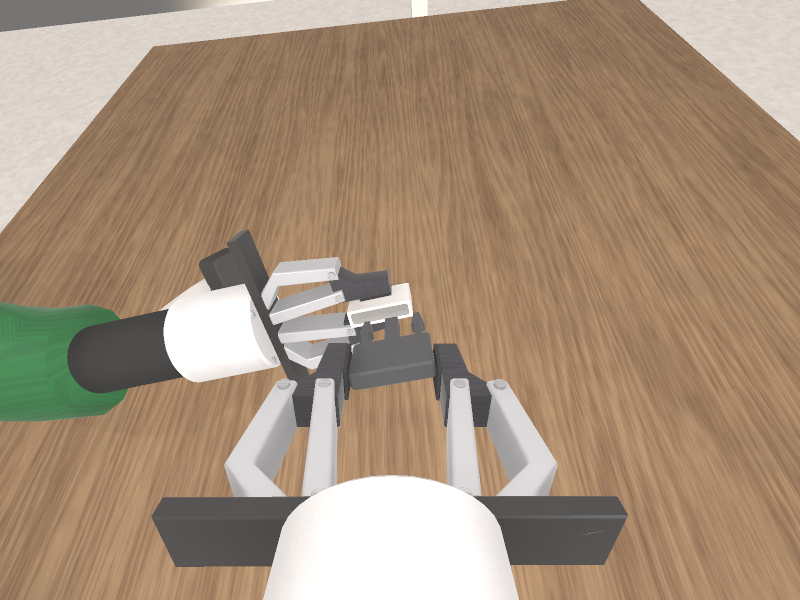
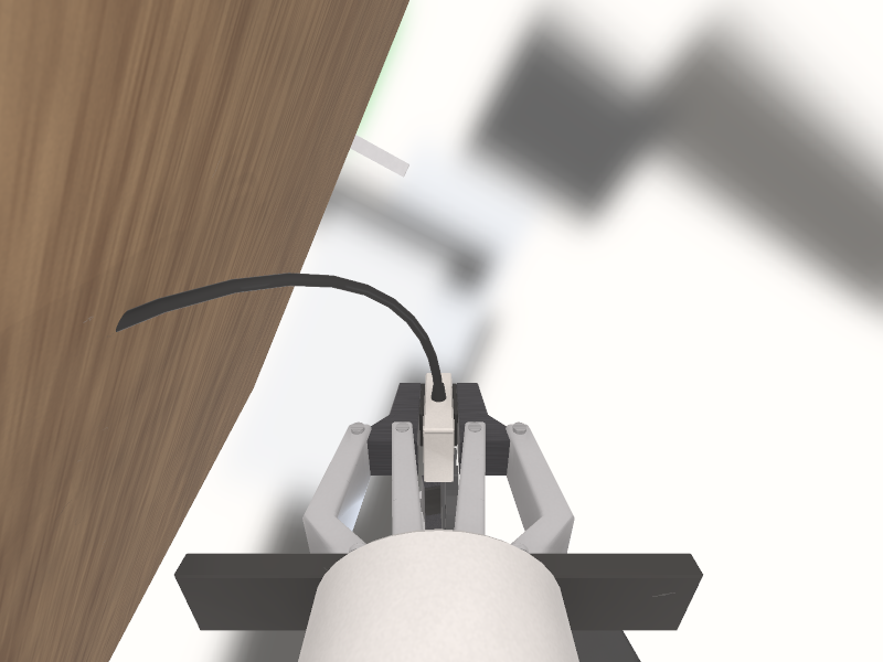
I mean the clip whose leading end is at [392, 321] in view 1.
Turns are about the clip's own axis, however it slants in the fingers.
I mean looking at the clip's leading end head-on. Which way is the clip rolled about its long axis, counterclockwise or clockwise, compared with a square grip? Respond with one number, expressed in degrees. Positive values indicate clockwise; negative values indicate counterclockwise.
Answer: +12
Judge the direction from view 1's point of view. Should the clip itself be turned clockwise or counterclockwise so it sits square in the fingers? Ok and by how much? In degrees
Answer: Clockwise, 12°
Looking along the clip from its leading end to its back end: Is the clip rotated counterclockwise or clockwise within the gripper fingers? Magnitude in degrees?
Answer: Clockwise, 12°
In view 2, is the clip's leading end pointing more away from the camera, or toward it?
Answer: Toward
